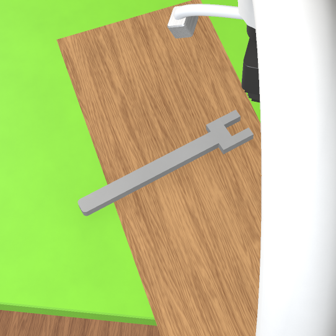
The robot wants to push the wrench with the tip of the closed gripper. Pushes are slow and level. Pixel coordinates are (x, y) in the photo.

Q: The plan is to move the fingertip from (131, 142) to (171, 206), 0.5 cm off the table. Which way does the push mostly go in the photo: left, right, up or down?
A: down

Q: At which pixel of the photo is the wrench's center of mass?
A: (172, 161)

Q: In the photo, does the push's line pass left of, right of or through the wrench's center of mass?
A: Left of it

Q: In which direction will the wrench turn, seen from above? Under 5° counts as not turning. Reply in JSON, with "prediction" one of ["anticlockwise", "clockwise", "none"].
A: {"prediction": "anticlockwise"}
